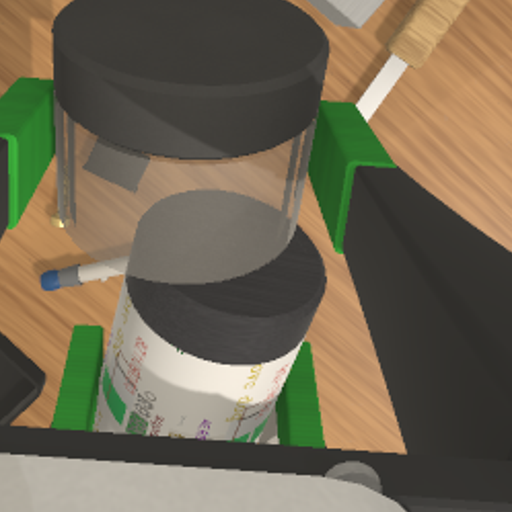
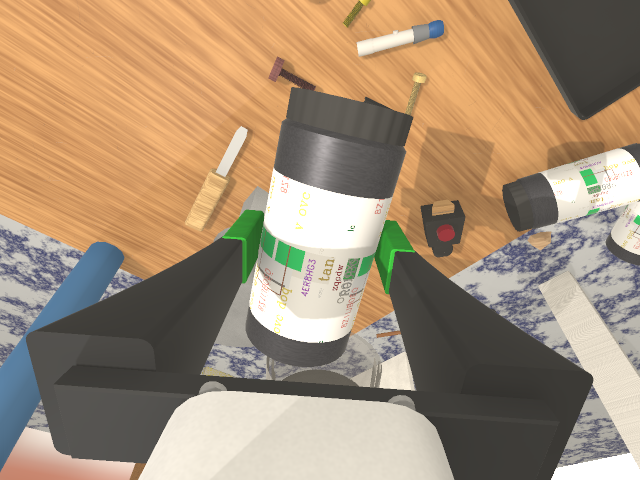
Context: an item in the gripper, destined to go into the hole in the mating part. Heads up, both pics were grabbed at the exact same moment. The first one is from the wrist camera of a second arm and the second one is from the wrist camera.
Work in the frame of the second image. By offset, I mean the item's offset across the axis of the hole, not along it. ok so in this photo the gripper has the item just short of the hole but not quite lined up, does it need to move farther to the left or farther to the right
farther to the right

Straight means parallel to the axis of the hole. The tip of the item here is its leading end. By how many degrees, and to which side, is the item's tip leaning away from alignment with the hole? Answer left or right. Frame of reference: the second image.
8.8 degrees, left

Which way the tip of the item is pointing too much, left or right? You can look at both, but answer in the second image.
It points too much to the left.

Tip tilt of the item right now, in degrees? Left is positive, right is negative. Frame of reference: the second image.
+8.8°
